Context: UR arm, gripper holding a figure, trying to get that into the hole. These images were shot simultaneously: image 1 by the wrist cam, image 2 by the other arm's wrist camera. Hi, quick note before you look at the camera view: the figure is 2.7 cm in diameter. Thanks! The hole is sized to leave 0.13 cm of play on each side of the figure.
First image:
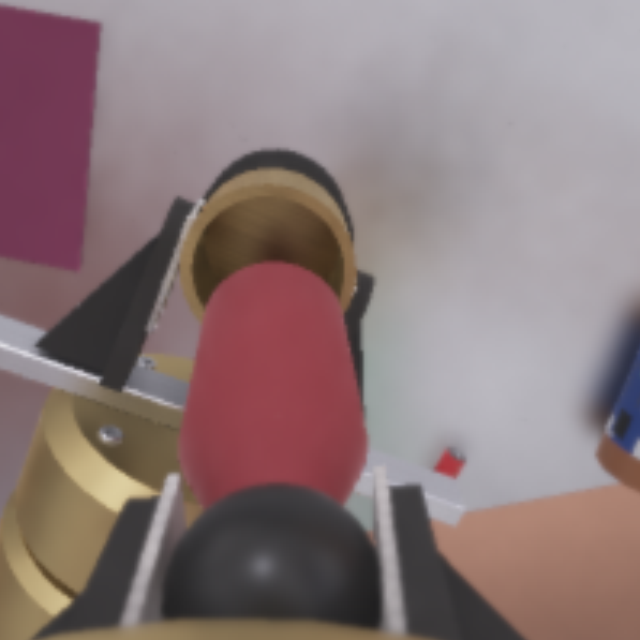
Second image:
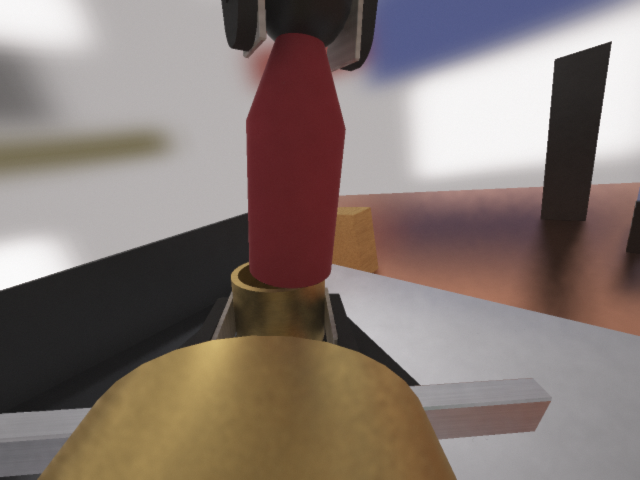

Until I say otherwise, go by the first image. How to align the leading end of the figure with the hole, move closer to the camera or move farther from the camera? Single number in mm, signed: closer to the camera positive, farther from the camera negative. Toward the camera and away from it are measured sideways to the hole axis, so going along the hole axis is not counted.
10
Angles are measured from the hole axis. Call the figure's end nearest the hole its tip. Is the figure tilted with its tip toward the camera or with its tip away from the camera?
It's tilted 6° with its tip toward the camera.
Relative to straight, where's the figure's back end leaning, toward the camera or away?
It's leaning away from the camera.
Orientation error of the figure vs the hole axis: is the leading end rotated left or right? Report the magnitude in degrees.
2° left
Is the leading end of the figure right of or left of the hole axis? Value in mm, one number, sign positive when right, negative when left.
2
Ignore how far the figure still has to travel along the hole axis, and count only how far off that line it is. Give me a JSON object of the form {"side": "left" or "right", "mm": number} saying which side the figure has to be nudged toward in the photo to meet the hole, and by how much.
{"side": "left", "mm": 2}
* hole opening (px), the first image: [268, 271]
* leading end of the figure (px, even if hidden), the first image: [274, 327]
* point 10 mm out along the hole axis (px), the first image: [267, 284]
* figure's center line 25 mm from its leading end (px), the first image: [274, 388]
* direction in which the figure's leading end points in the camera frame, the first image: [-0.12, -0.38, 0.92]
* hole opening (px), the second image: [279, 271]
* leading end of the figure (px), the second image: [291, 268]
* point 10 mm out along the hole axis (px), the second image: [277, 245]
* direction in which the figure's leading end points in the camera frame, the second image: [-0.07, 0.94, 0.34]
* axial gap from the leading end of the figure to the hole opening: 5 mm
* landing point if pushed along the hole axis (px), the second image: [291, 280]
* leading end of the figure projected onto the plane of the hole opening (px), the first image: [274, 320]
